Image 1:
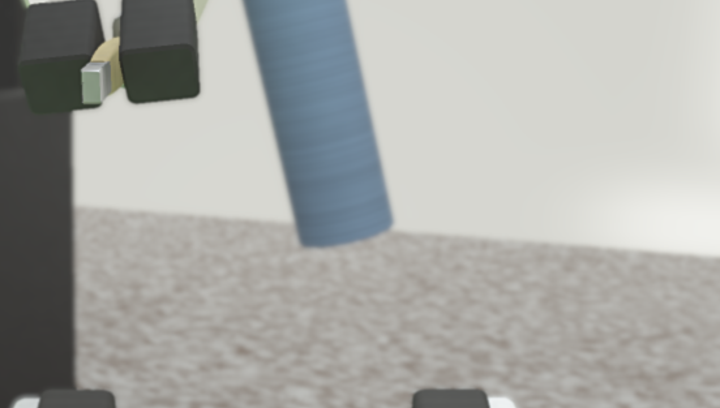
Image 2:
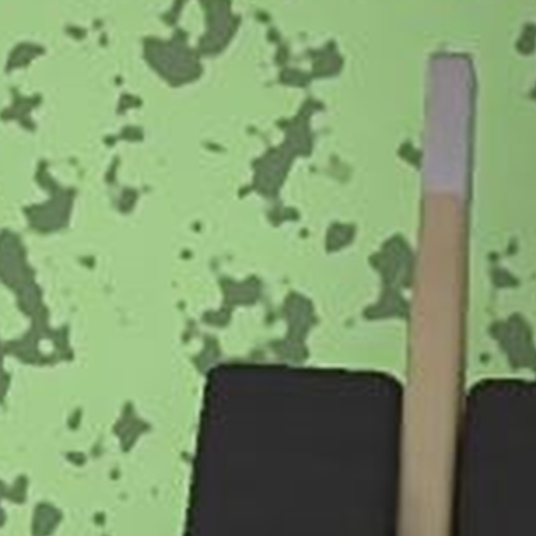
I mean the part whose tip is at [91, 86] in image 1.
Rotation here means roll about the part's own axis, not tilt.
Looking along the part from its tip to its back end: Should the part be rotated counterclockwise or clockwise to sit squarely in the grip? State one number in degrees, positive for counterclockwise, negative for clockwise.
6
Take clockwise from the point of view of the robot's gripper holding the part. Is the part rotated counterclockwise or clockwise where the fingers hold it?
Counterclockwise
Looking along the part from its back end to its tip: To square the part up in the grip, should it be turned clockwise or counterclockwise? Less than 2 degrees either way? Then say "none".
Clockwise
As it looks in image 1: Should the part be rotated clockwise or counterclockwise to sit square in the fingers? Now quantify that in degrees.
Counterclockwise, 6 degrees
